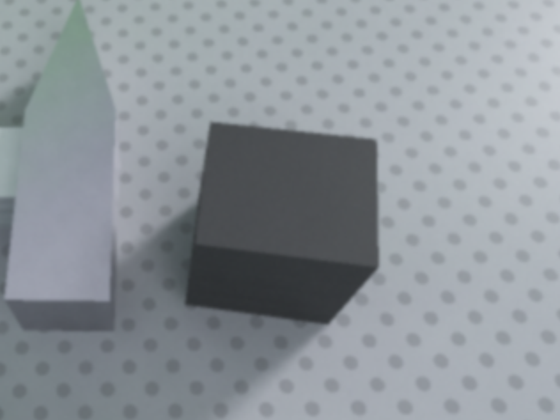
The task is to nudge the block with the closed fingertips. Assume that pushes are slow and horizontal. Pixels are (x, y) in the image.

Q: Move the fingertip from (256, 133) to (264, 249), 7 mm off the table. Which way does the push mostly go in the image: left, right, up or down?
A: down

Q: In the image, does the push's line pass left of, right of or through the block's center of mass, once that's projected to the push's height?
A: Through it

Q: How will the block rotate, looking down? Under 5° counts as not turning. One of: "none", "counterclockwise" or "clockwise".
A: none
